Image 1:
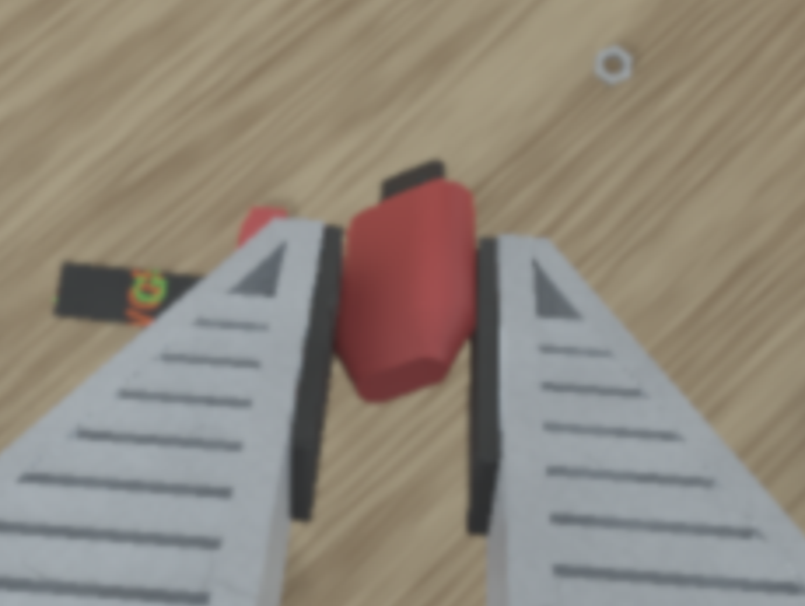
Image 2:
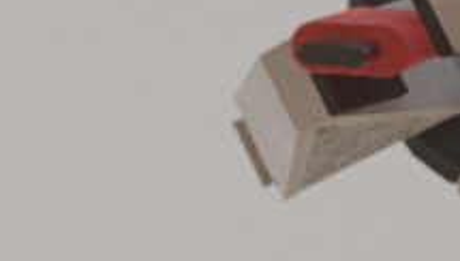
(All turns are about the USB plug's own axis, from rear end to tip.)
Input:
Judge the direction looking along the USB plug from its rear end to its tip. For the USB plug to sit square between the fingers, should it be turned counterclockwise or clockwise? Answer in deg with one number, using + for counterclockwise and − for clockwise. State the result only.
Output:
-31
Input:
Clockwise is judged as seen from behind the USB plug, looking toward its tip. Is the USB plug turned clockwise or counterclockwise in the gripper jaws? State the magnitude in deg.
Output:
counterclockwise, 31 degrees
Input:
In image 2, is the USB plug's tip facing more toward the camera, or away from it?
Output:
toward
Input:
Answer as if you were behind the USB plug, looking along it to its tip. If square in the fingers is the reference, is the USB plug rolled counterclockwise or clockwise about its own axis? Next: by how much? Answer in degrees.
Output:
counterclockwise, 31 degrees
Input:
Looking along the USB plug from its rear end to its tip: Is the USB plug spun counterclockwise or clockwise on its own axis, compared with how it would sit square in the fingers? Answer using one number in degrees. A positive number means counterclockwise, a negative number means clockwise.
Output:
31
